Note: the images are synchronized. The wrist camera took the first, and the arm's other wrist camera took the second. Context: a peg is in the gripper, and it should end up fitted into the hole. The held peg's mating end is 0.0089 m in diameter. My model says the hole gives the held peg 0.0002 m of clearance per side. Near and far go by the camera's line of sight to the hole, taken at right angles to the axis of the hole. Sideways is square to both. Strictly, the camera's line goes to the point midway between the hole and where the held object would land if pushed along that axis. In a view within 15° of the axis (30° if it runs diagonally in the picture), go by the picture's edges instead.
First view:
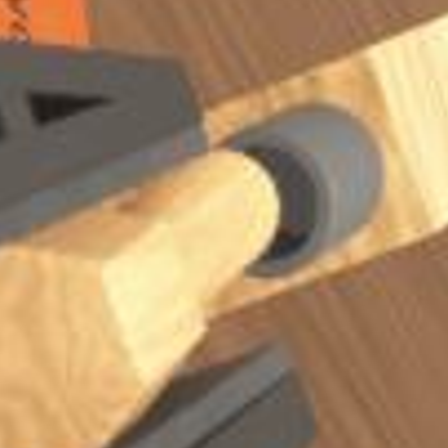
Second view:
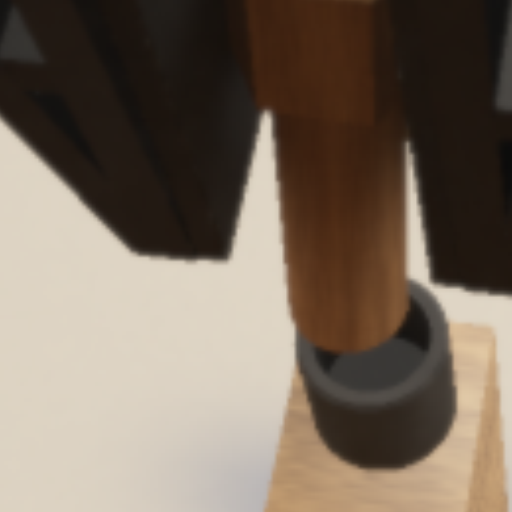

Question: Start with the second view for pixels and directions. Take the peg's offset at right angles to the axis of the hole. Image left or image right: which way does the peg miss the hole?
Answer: Image left
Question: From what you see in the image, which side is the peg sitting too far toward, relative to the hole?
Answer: The left
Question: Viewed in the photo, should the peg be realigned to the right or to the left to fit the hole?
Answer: Right
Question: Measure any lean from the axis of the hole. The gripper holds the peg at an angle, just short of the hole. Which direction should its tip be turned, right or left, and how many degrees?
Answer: Right, 5 degrees
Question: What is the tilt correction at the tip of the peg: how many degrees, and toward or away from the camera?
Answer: 5° away from the camera
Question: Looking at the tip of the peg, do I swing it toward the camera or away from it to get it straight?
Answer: Away
